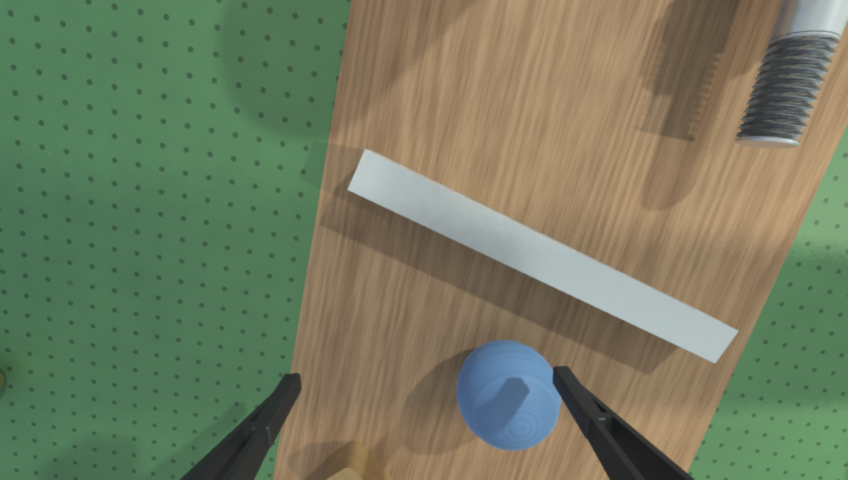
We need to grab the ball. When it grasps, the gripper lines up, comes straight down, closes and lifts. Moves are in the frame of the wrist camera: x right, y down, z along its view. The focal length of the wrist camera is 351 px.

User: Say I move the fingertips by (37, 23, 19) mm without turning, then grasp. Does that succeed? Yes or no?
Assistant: No

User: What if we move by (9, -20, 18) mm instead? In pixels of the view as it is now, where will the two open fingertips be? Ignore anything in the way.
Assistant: (339, 317) and (559, 311)

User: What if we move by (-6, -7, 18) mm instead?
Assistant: (302, 346) and (521, 340)

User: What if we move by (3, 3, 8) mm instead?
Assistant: (315, 381) and (551, 375)

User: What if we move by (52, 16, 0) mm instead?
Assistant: (442, 423) and (693, 417)
